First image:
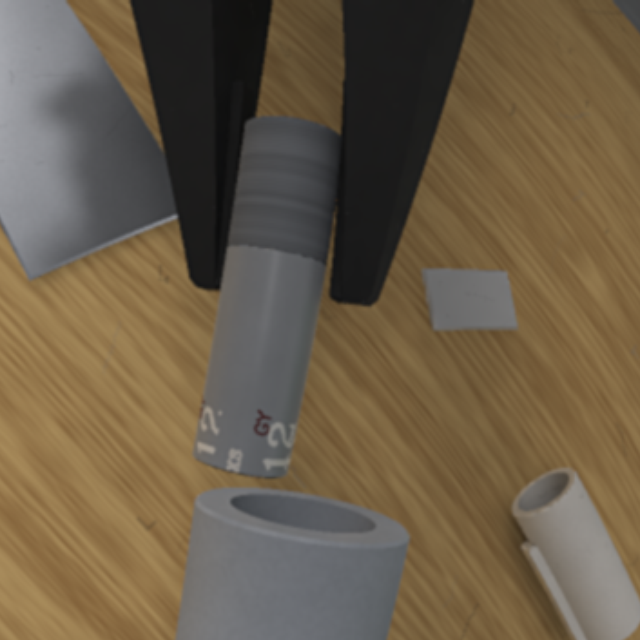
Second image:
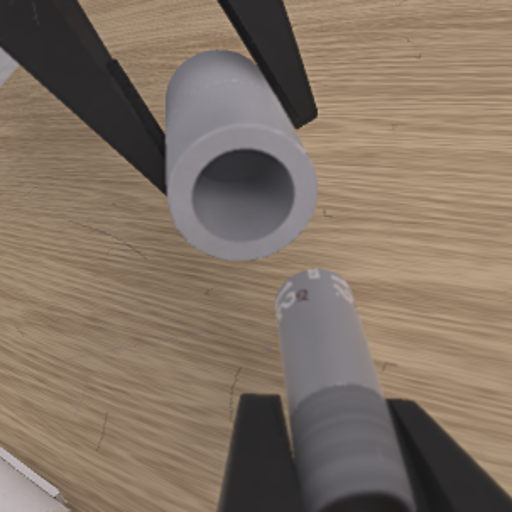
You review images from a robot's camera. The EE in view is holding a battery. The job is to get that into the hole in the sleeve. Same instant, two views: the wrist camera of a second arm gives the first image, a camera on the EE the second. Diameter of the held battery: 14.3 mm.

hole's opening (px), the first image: [303, 512]
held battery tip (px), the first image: [239, 465]
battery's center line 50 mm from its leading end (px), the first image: [295, 130]
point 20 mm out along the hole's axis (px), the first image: [327, 335]
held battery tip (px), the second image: [313, 301]
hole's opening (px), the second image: [243, 196]
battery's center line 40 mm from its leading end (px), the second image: [348, 467]
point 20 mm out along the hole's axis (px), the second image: [259, 259]
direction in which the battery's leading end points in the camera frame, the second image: [0.04, -0.48, 0.88]
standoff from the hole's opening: 1 mm
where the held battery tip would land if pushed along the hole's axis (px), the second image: [312, 299]
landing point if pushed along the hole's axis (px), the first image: [238, 469]
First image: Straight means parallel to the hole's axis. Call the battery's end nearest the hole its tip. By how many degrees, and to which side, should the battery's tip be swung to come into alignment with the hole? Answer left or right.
4 degrees, right
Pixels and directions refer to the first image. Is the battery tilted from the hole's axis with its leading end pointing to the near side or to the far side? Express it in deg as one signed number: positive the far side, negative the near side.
2
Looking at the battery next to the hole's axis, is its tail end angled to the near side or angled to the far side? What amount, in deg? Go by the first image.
near side, 2°
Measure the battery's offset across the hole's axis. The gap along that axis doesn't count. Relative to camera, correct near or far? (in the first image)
Near
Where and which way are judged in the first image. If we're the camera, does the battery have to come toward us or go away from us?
toward us
